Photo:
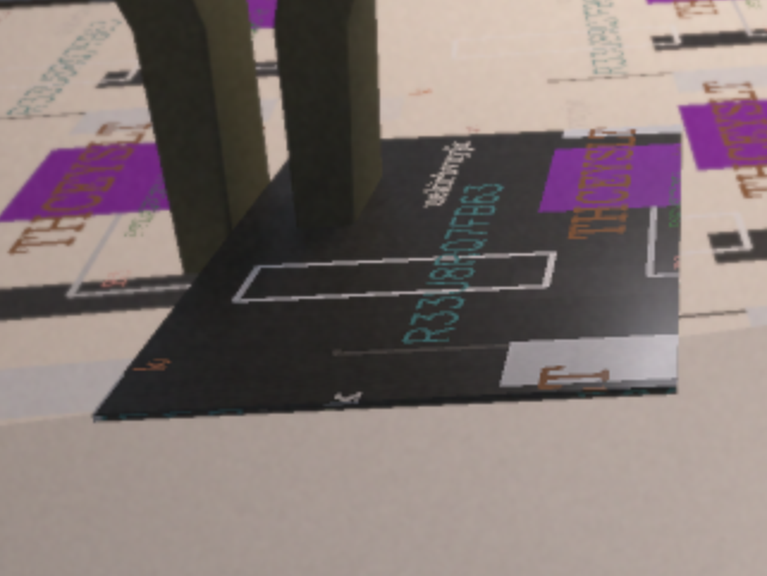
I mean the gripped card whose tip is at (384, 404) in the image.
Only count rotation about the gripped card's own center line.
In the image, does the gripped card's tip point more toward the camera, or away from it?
Toward
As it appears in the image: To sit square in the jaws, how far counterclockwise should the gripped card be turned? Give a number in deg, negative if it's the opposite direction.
0
